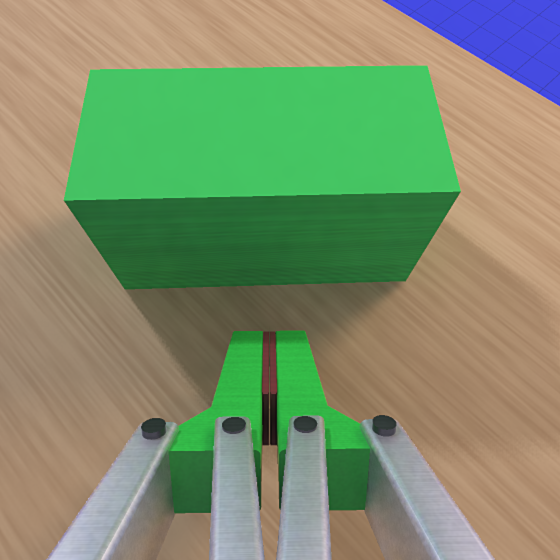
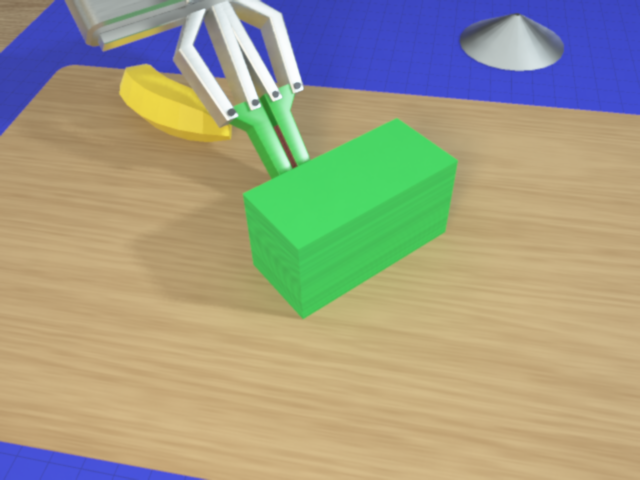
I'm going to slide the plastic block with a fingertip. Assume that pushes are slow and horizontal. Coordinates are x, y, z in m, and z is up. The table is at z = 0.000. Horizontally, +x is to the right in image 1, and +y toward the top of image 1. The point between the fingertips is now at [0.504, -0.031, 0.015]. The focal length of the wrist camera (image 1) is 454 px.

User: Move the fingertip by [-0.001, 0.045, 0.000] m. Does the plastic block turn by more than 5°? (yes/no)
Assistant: no
